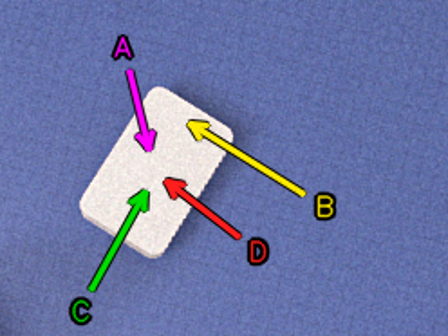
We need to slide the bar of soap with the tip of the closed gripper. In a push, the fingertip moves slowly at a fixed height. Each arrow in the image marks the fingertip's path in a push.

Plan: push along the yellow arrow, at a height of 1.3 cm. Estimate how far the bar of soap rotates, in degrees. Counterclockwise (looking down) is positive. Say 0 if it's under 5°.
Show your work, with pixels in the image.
The push goes from (302, 193) to (190, 124).
In the image, it goes mostly left.
The center of mass is at (156, 173).
The push's line passes above the center of mass.
Pushing left, above the center of mass, turns it counterclockwise.
Answer: 32
